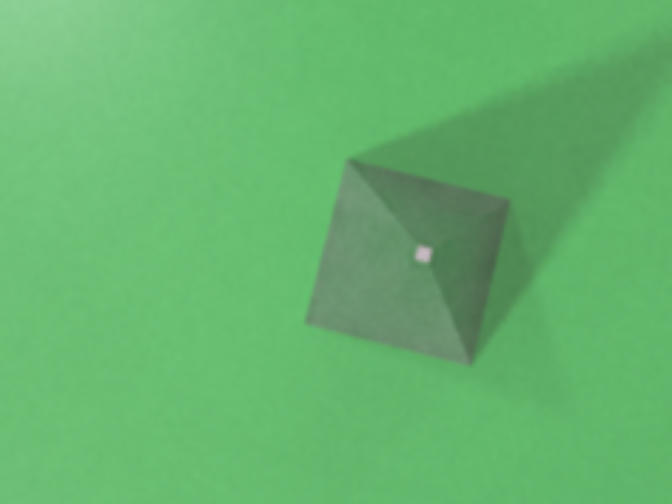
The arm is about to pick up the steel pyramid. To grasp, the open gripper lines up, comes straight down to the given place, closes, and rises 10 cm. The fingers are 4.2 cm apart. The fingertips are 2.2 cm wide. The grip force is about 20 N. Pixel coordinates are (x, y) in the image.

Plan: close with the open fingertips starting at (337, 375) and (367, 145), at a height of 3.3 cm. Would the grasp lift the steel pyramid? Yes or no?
Yes
